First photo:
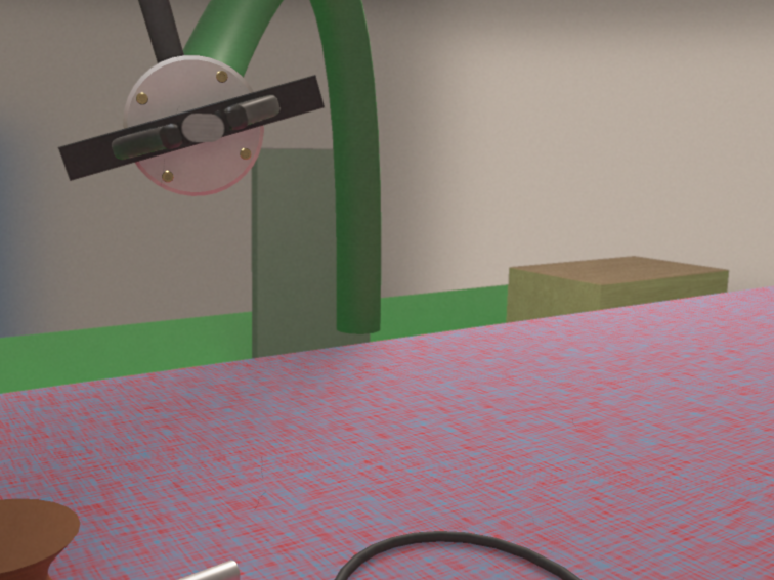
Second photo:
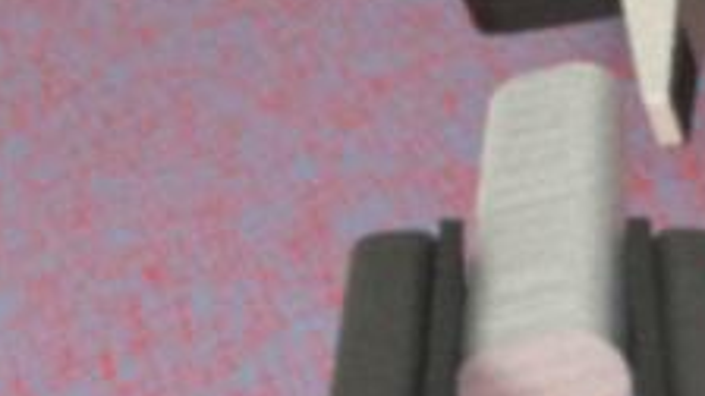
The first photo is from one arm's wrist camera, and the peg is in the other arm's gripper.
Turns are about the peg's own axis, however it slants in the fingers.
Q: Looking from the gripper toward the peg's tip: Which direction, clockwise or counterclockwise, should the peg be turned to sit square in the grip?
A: clockwise

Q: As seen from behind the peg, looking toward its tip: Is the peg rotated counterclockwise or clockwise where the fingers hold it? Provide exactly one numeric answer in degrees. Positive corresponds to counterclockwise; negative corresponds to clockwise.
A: 17

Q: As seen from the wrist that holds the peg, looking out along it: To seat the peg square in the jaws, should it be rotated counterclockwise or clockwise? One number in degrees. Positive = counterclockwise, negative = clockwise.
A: -17
